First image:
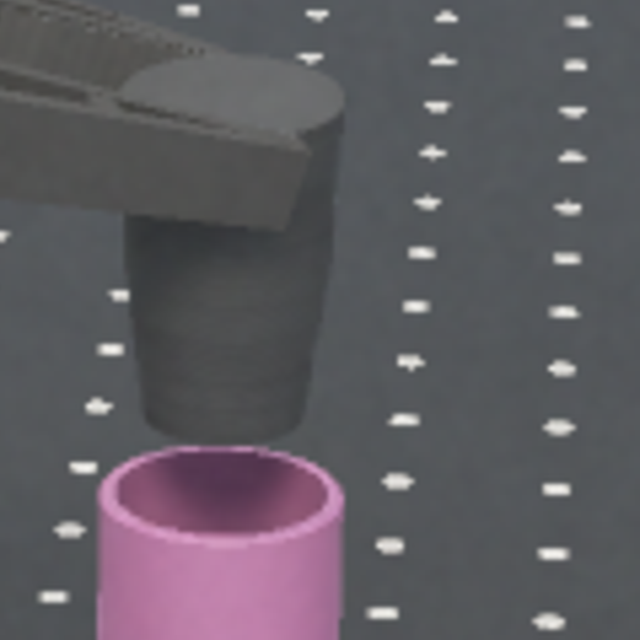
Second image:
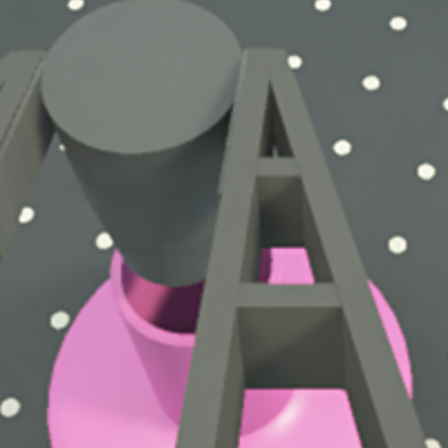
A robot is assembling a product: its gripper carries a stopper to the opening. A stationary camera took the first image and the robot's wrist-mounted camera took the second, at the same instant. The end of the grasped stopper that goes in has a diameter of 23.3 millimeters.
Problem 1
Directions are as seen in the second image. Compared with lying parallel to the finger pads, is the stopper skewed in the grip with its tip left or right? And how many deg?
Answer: 2 degrees left
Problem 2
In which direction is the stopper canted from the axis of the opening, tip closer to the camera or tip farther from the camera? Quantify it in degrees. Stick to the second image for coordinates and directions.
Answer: 1 degree farther
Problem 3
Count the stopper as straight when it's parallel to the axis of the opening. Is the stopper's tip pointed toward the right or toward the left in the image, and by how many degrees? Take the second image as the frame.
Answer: Toward the left, 2°
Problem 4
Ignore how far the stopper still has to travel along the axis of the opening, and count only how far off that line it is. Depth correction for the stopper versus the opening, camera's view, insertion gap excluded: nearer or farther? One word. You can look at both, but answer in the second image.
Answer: nearer
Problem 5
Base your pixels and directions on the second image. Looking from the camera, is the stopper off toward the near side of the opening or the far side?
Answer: Far side
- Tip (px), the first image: [222, 411]
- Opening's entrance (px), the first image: [221, 492]
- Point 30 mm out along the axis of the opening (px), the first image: [225, 245]
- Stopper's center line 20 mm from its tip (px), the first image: [227, 249]
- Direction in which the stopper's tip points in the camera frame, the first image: [0.02, 0.91, 0.41]
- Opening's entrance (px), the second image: [196, 265]
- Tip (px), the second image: [179, 232]
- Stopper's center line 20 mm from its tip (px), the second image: [162, 157]
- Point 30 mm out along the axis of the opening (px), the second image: [165, 156]
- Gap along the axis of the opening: 9.2 mm
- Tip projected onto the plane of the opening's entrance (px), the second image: [187, 262]
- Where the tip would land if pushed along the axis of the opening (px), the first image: [221, 486]
